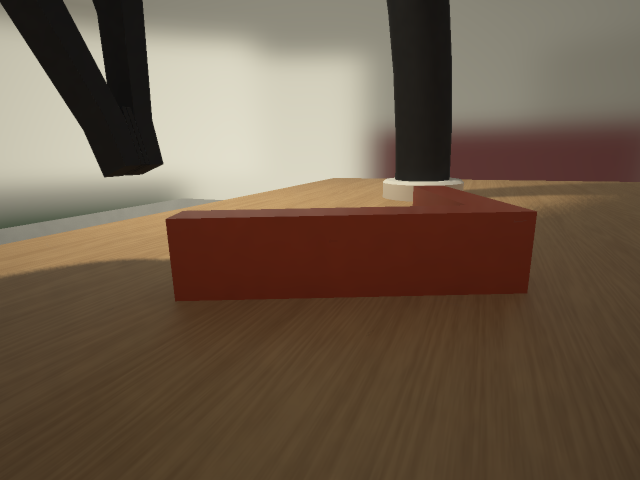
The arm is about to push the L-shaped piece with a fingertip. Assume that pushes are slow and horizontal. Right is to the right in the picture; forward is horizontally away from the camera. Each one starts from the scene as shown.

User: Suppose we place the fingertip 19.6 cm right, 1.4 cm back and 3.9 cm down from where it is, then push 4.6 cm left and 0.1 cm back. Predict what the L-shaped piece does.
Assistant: It slides along with almost no turn.

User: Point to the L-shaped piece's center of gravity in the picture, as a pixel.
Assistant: (395, 238)

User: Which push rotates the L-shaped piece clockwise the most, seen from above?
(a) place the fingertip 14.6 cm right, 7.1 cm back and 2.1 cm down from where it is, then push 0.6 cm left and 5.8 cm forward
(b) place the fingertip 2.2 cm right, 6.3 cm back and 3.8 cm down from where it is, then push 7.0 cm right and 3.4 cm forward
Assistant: (b)
